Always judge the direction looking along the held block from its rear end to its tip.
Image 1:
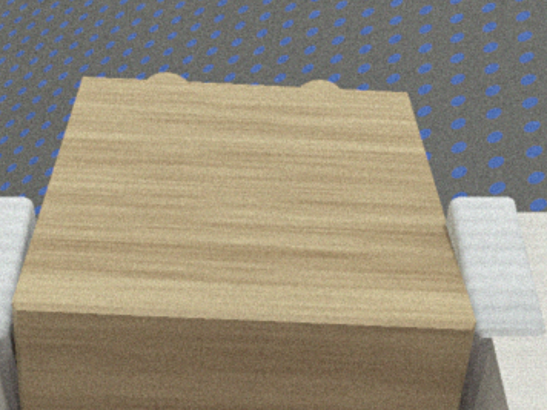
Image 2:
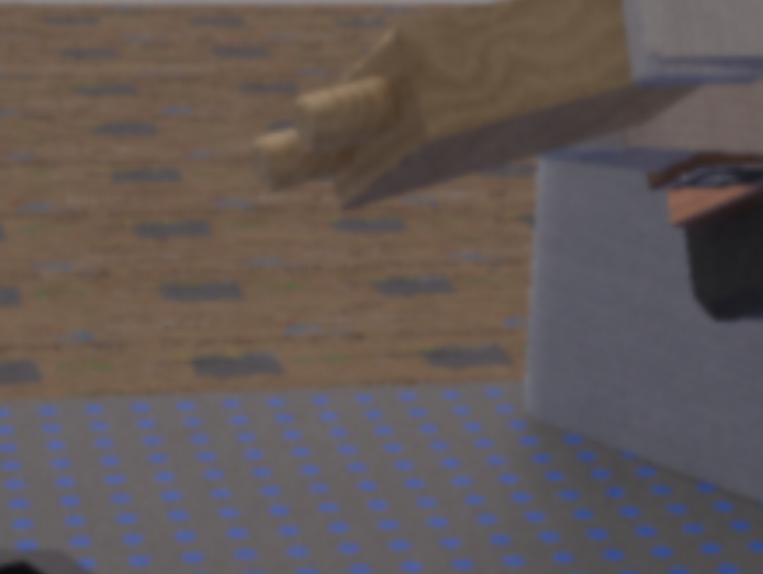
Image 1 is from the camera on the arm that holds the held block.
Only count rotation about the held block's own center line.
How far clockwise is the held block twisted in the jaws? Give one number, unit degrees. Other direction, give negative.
2.8
